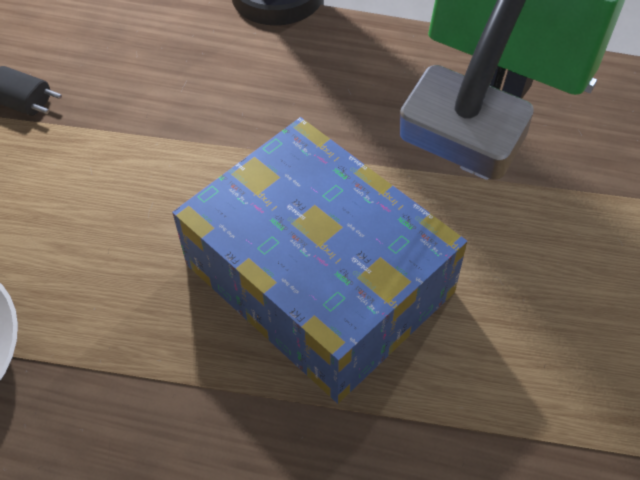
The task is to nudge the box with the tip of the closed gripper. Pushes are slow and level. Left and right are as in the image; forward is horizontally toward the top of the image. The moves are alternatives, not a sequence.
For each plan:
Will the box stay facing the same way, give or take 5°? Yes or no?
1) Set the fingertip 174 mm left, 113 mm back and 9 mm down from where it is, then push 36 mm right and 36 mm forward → Yes
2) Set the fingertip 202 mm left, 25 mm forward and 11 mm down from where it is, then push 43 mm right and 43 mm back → Yes
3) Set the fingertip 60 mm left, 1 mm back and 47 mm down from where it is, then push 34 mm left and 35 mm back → Yes
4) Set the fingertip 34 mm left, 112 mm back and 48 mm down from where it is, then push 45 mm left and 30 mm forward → Yes
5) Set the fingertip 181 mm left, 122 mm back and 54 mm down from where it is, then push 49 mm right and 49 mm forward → Yes
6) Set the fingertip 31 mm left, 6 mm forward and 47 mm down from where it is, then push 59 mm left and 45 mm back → Yes
